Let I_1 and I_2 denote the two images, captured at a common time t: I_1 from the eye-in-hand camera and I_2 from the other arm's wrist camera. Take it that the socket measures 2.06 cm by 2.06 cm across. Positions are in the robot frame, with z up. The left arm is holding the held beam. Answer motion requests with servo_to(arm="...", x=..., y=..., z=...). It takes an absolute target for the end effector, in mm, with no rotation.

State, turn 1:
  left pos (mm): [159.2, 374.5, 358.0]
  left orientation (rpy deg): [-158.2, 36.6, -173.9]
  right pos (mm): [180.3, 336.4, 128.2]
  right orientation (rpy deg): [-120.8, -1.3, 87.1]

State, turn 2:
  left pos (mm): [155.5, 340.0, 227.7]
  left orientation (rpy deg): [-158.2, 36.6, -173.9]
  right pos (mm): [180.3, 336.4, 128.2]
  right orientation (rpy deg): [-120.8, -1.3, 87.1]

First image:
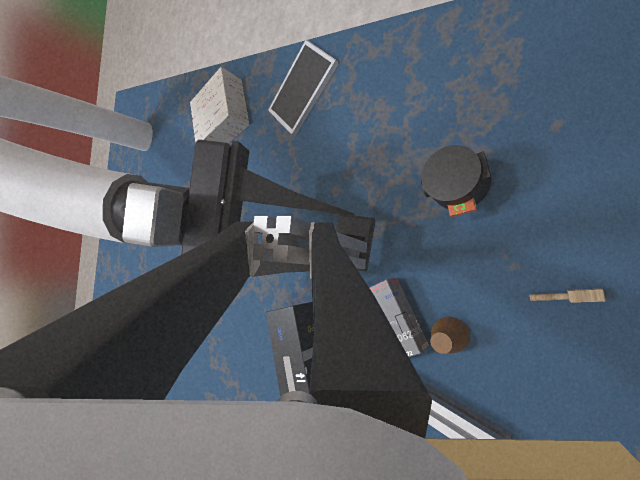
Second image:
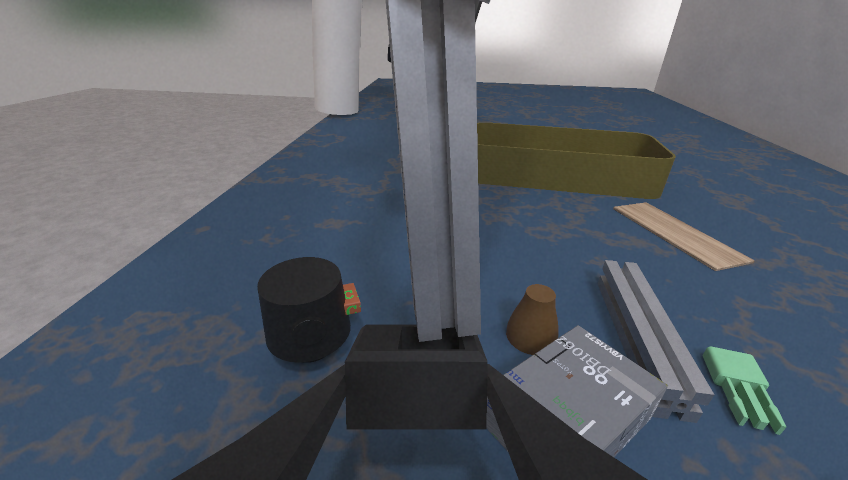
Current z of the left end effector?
227.7
